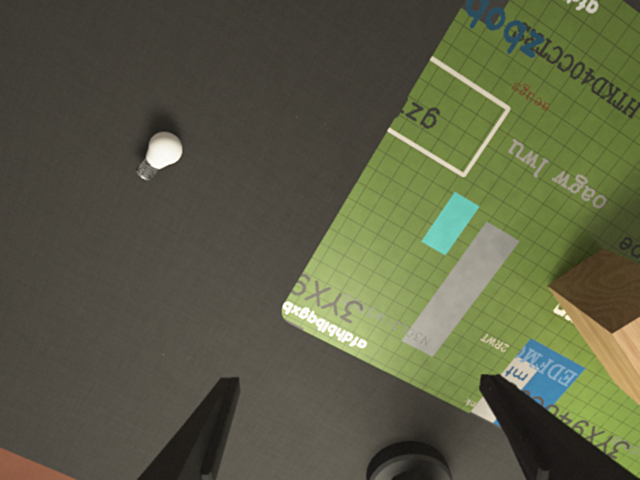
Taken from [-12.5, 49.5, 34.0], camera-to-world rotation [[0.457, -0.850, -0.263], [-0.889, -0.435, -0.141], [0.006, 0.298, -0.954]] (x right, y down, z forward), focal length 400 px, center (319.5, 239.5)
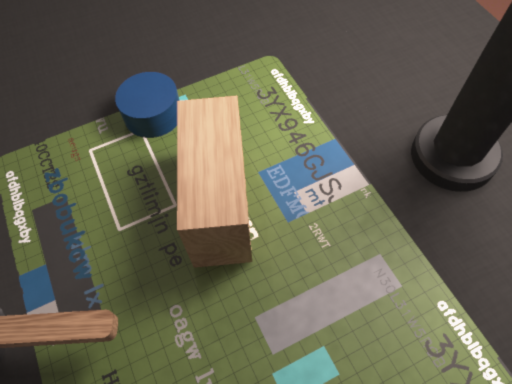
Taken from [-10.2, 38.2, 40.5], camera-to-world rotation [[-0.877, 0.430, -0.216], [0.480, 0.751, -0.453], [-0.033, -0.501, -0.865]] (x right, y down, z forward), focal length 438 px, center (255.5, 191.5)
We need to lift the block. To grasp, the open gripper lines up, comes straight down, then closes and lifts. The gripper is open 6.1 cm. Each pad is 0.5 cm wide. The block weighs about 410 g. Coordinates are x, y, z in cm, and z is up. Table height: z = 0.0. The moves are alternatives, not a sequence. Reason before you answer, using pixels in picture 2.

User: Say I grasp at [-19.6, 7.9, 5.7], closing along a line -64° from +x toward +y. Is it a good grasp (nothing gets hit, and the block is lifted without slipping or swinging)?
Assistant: Open fingertips: [183, 90] and [229, 115]
Their height above the table: 5.7 cm
Way in: a finger hits the block at [226, 97].
Answer: No.

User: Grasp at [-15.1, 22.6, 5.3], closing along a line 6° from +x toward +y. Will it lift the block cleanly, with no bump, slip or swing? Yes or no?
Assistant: Open fingertips: [202, 254] and [261, 217]
Their height above the table: 5.3 cm
Way in: clear.
The fingers overlap it by 3.2 cm from their tips.
They meet a corner or a slope.
That's too steep for friction to hold.
Answer: No
